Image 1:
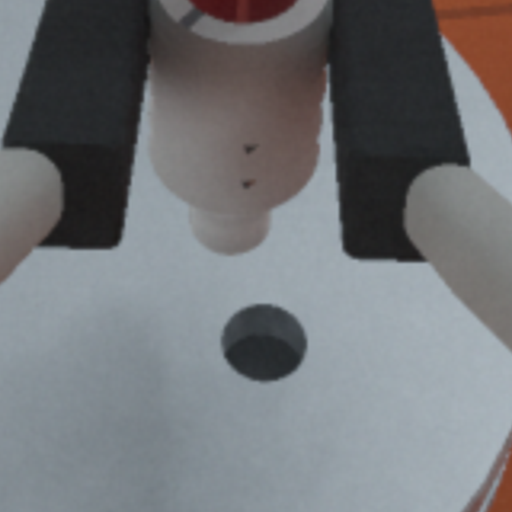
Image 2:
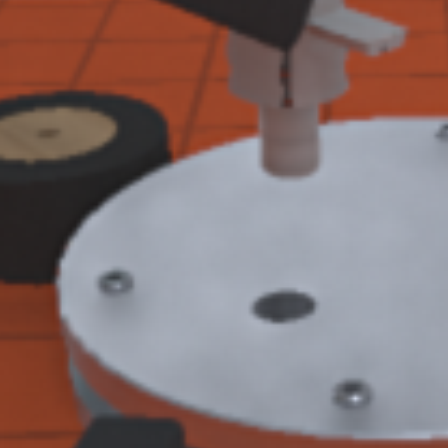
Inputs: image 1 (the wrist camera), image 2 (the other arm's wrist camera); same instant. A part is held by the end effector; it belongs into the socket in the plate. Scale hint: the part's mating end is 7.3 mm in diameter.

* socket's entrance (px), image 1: (264, 342)
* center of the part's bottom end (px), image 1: (230, 222)
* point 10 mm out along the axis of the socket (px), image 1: (267, 285)
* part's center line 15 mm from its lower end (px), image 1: (235, 112)
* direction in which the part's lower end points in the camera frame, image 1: [-0.03, 0.75, 0.66]
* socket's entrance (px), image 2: (283, 306)
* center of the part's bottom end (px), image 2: (290, 167)
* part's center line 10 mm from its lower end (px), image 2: (288, 90)
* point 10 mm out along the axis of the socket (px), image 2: (277, 236)
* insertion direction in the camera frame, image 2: [0.00, 0.85, 0.53]
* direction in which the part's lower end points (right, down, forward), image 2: [-0.04, 0.84, 0.54]
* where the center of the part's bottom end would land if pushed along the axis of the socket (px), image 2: (300, 293)
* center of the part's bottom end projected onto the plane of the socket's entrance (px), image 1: (226, 326)
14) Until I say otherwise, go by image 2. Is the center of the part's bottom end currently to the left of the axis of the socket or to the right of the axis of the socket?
right
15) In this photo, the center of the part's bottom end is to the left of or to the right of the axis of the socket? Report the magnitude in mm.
2.3 mm right
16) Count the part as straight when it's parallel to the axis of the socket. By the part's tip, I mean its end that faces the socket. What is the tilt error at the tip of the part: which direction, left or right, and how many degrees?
Left, 2°
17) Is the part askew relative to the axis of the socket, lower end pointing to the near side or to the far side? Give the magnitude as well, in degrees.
1° to the far side
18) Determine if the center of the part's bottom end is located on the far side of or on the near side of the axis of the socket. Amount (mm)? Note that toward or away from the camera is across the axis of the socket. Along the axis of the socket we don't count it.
3.2 mm to the far side
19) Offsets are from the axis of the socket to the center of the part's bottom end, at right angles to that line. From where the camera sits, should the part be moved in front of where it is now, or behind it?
in front
